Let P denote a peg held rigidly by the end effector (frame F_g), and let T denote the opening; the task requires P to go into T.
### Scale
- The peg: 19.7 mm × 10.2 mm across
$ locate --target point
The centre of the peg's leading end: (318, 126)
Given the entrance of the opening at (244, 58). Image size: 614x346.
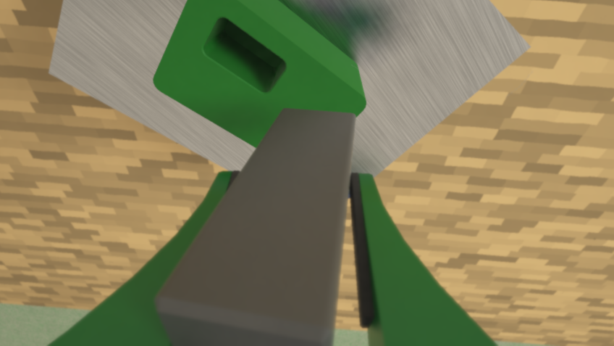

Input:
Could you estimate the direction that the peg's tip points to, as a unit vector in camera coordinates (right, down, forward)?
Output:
[0.17, -0.50, 0.85]

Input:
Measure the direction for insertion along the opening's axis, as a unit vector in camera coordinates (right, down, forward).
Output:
[0.04, -0.59, 0.81]

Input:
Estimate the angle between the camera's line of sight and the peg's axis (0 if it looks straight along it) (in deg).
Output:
27 degrees

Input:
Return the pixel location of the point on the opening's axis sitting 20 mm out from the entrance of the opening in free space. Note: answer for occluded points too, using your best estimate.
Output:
(224, 87)

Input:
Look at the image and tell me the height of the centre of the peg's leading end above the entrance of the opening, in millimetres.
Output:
14 mm

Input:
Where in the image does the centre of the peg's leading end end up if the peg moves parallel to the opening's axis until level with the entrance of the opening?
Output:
(319, 103)

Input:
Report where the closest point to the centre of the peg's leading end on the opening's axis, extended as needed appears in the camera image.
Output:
(232, 76)

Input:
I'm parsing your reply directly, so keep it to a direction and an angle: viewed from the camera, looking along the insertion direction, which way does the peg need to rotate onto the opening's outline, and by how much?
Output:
clockwise 37°

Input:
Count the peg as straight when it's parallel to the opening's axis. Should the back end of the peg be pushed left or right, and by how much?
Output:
Right, 9°

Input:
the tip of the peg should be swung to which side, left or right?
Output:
left

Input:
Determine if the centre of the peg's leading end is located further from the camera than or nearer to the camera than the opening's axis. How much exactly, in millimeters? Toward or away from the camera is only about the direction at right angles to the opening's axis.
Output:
Further, 6 mm

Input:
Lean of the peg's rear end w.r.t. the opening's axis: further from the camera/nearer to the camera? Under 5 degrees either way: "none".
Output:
none

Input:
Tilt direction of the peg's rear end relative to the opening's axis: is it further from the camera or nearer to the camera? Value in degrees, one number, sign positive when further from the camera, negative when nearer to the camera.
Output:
-3
